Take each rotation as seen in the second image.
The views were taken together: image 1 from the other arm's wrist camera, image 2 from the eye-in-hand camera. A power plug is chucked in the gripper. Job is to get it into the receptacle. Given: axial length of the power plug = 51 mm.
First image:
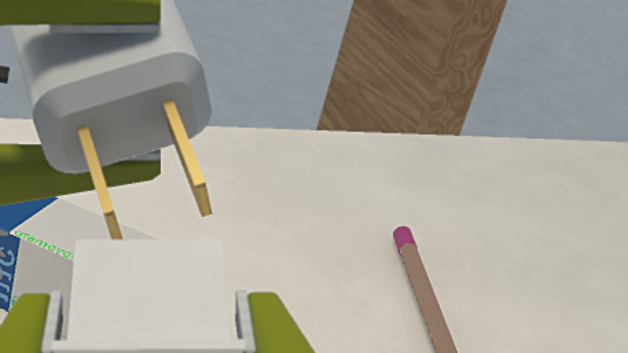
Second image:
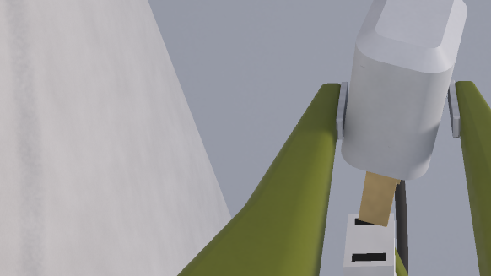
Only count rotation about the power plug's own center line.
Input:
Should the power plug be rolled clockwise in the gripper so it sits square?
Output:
No
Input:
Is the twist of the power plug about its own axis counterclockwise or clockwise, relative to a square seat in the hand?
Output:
Clockwise
